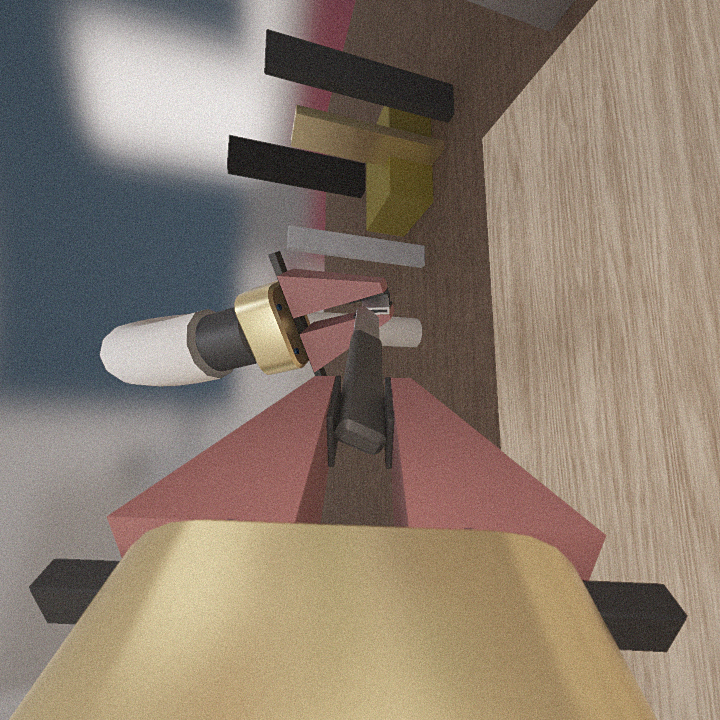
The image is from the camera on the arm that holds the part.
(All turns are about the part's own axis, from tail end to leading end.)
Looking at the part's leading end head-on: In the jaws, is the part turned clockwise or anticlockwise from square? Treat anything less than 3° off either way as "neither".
anticlockwise
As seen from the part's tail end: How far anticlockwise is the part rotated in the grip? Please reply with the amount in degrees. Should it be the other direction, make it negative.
-26.4
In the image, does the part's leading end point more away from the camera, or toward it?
away
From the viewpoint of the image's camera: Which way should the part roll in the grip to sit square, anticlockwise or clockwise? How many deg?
26.4° anticlockwise
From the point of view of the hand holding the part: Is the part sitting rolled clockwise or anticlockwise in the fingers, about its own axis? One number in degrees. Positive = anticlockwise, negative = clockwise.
-26.4
